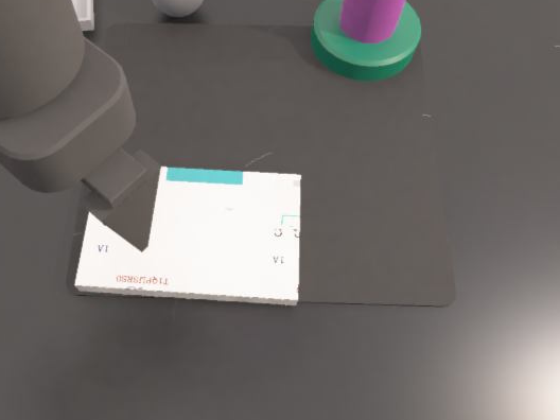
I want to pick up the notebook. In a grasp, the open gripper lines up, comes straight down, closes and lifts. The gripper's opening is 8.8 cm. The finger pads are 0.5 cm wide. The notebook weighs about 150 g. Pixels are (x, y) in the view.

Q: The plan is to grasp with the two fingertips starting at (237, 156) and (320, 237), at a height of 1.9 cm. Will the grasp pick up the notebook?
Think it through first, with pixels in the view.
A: Way in: clear.
Between the pads: nothing. They close 0.6 cm short of it.
Answer: No.
